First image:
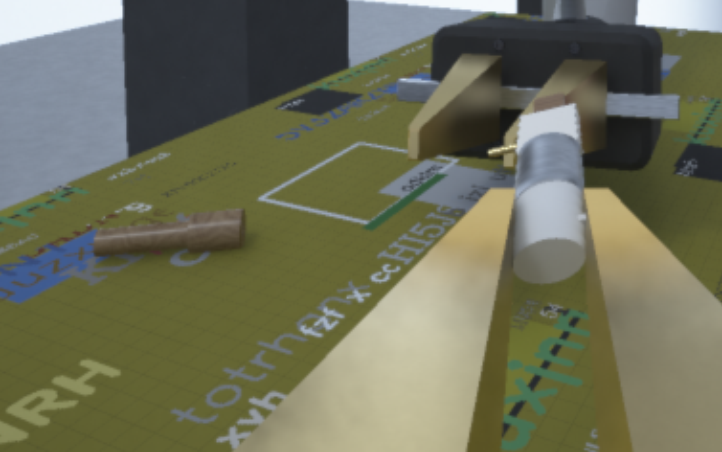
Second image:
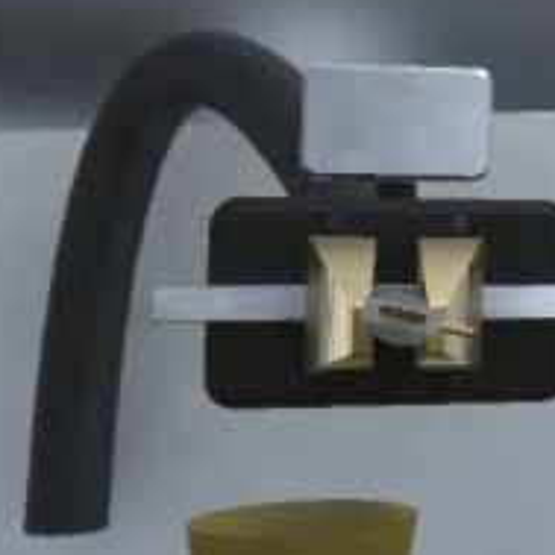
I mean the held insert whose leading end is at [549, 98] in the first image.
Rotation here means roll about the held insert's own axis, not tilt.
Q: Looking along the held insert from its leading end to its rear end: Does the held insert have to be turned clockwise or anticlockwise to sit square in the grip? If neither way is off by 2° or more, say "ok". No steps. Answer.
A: Anticlockwise
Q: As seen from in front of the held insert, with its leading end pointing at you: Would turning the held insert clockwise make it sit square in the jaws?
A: No
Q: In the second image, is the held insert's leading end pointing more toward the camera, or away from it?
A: Toward
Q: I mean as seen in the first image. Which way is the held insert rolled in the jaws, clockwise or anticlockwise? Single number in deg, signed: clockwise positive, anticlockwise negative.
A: -13.7
